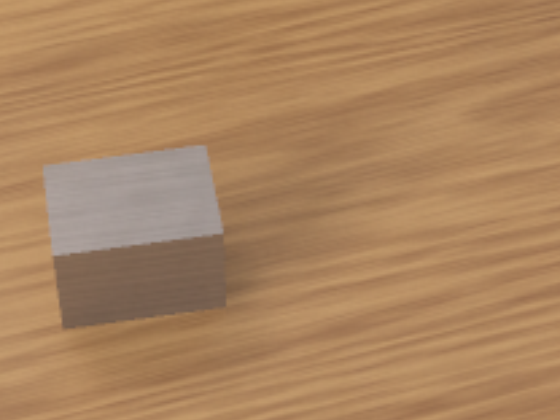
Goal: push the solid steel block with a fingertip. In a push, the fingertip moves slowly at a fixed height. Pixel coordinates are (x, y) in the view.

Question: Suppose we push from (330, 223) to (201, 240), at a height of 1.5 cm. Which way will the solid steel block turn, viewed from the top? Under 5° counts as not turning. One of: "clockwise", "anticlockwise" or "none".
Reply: clockwise
